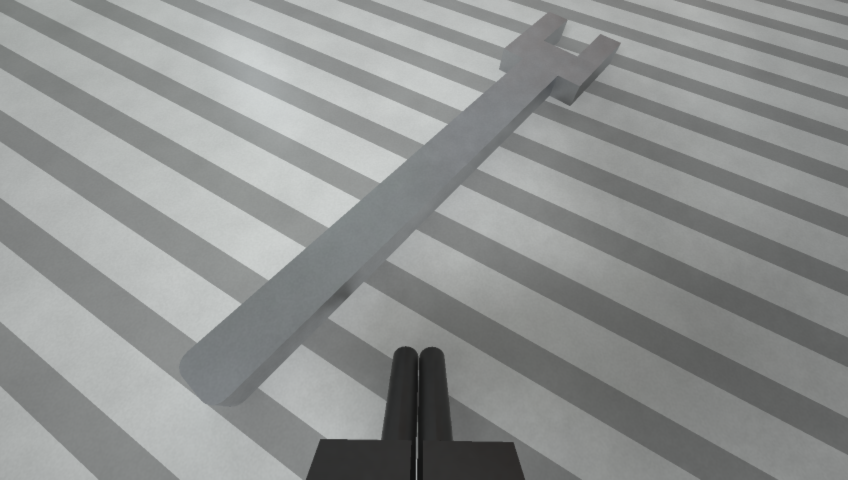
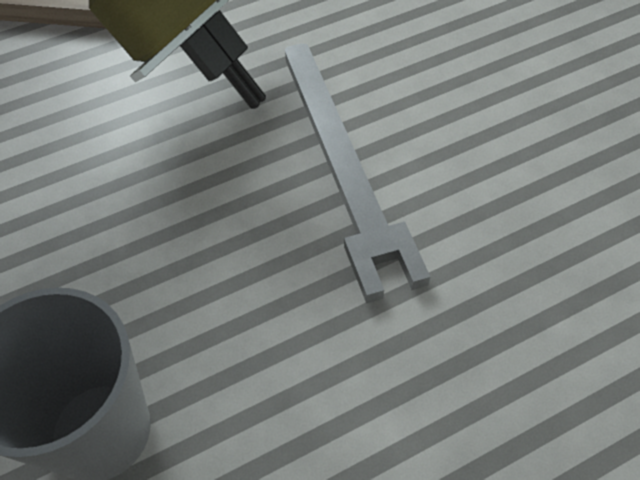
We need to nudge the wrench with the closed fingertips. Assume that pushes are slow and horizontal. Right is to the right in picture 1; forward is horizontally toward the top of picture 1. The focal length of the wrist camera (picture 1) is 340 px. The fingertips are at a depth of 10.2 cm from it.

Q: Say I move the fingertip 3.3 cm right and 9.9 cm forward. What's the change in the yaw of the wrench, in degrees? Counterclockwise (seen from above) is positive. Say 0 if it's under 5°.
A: 0
